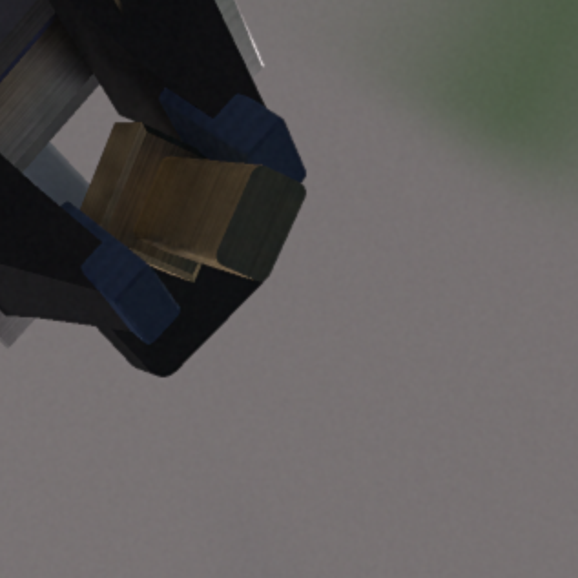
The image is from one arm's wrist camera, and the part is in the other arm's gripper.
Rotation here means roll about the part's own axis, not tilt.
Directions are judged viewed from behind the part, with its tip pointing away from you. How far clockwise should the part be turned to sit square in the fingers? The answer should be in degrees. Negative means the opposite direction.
-22
